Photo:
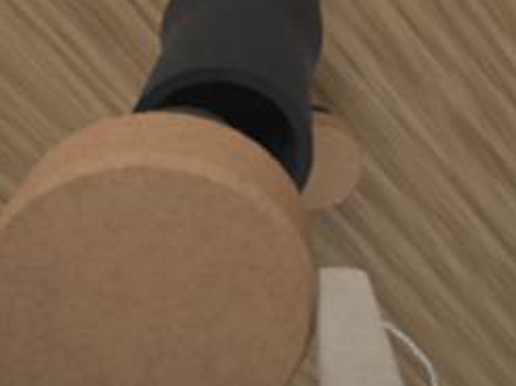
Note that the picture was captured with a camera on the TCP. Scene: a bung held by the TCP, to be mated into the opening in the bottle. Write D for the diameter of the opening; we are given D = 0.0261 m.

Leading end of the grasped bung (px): (181, 168)
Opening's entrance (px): (218, 153)
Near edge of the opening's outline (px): (236, 83)
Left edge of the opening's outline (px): (139, 136)
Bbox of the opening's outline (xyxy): [138, 81, 298, 220]
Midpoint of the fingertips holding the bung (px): (157, 285)
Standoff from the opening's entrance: 8.7 mm
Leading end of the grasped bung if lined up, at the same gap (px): (211, 187)
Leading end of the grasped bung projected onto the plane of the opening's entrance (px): (191, 135)
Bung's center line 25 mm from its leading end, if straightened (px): (142, 306)
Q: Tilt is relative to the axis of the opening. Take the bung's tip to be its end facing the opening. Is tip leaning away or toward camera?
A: away
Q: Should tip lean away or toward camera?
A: toward
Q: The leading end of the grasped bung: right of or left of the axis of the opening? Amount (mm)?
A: Left, 5.0 mm
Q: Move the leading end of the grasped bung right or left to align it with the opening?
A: Right
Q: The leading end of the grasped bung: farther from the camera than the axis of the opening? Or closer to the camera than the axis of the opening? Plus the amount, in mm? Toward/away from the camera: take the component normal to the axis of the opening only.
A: Closer, 2.1 mm
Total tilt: 6 degrees
